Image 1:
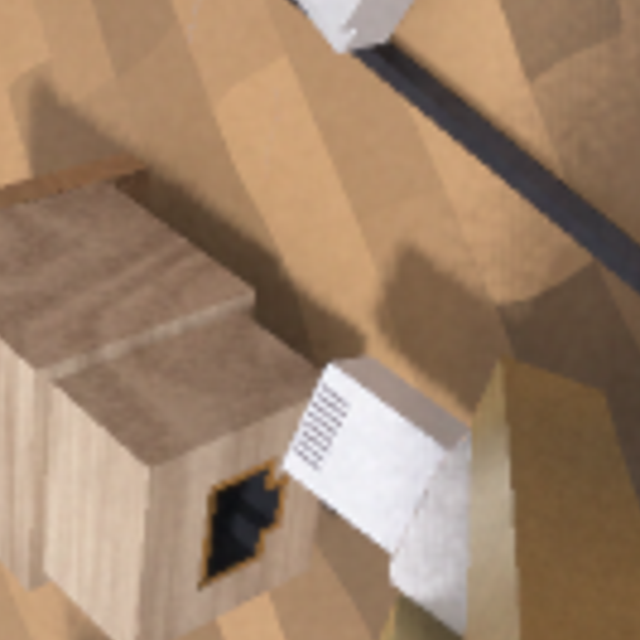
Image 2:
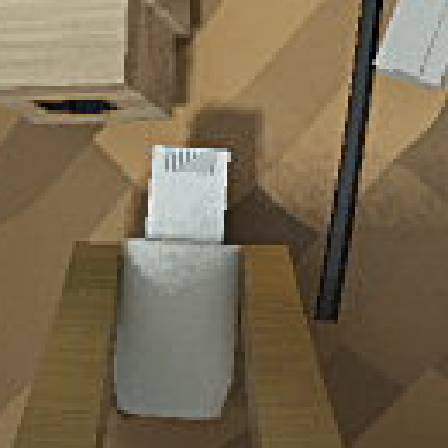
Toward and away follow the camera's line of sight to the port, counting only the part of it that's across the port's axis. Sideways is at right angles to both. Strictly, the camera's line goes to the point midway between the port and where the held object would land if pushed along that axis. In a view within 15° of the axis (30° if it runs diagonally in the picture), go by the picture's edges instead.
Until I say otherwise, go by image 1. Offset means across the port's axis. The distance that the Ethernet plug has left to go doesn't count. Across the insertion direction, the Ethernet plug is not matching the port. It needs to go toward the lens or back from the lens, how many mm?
Back from the lens, 13.2 mm.

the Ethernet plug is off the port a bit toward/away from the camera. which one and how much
toward, 13.2 mm

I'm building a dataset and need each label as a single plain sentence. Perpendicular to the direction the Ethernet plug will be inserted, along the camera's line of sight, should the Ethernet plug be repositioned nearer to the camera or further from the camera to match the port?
It should be repositioned further from the camera.

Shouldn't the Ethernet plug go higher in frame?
No

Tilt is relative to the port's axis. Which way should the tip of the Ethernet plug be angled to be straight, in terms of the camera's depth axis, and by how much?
Away from the camera, 7°

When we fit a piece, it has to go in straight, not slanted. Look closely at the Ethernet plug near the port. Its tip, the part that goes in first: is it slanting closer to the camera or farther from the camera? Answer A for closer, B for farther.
A

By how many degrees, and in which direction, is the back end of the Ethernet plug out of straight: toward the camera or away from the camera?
7°, away from the camera

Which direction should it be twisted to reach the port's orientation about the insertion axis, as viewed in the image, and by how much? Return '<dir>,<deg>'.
counterclockwise,17

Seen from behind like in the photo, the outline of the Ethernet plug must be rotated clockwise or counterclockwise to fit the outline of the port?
counterclockwise
